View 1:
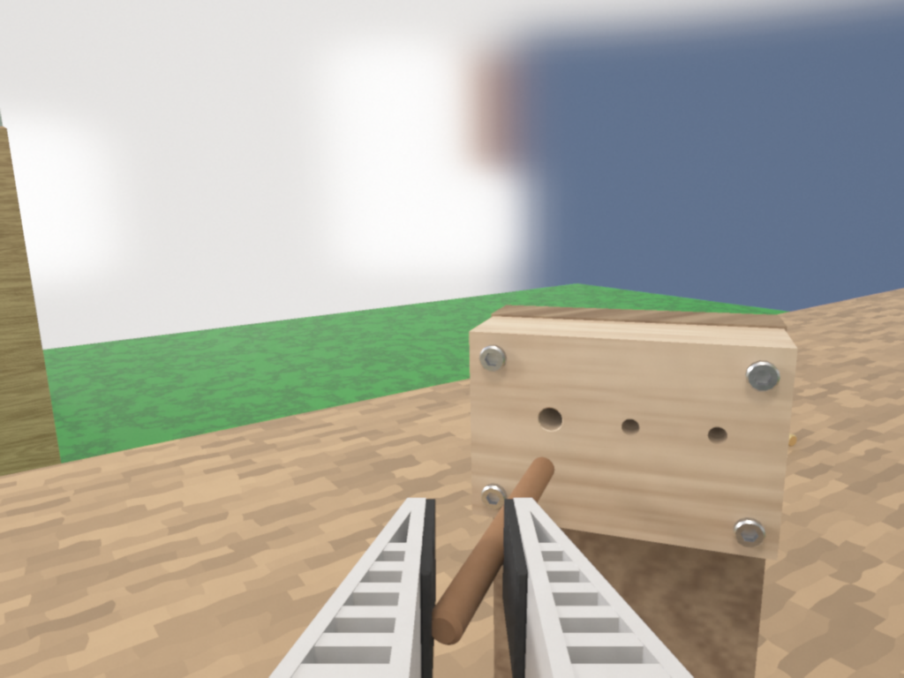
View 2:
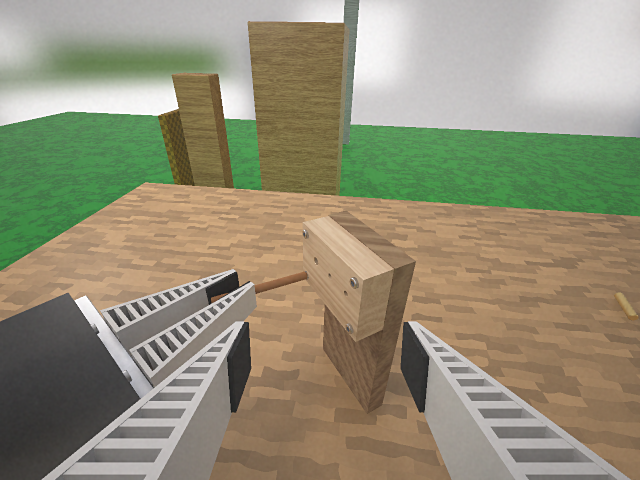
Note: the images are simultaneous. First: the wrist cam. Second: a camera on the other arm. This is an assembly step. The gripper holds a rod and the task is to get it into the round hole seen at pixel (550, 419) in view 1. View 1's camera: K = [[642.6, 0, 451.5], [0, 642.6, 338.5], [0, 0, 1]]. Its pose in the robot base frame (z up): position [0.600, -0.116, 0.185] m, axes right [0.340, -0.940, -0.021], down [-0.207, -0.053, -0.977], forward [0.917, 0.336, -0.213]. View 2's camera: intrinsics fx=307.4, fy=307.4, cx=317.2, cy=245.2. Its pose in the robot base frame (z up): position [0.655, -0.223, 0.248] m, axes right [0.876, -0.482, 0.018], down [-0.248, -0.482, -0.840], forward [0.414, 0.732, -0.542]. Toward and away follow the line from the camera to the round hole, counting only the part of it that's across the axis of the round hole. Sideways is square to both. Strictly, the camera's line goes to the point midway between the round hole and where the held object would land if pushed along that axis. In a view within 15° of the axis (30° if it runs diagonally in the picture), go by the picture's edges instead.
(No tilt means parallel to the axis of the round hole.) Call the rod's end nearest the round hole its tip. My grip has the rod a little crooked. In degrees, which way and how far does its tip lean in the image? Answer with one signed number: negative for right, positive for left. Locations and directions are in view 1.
-2°

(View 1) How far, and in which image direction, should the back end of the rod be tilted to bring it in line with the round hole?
2° to the right

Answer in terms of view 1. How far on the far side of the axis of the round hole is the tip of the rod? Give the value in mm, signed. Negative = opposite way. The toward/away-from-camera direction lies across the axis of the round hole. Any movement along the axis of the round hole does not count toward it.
+7

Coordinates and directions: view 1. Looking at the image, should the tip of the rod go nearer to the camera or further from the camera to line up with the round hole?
Nearer

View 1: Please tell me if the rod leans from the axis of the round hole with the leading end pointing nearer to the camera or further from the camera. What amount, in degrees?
Further, 1 deg
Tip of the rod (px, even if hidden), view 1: (543, 467)
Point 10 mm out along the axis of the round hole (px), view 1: (540, 435)
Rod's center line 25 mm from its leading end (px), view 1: (510, 520)
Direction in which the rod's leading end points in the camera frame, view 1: [0.36, -0.18, 0.92]
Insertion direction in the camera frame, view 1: [0.34, -0.21, 0.92]
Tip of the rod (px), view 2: (306, 275)
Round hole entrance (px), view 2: (316, 261)
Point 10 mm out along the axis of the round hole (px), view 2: (301, 265)
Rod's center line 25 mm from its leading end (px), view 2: (267, 286)
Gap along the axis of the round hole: 7 mm
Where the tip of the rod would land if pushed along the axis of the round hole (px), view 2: (315, 271)
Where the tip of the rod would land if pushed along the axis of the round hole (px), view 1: (550, 455)
